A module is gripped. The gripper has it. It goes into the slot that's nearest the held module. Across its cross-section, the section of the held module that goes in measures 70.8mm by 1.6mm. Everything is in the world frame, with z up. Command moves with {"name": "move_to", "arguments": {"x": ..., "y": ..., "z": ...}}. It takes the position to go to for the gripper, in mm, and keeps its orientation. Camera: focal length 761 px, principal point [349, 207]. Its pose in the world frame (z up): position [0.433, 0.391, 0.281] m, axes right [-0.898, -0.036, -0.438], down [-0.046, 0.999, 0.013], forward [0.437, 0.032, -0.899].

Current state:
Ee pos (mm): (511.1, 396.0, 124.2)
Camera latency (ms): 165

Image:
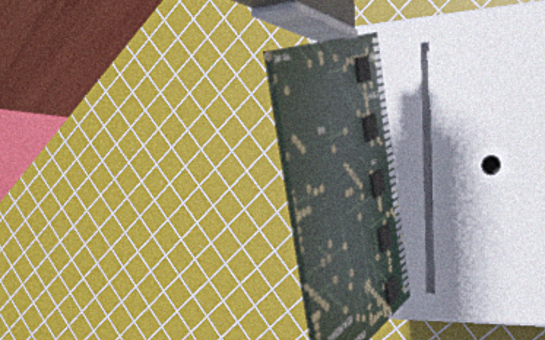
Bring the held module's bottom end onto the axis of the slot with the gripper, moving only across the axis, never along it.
{"name": "move_to", "arguments": {"x": 509.0, "y": 394.9, "z": 124.2}}
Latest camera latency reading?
165 ms
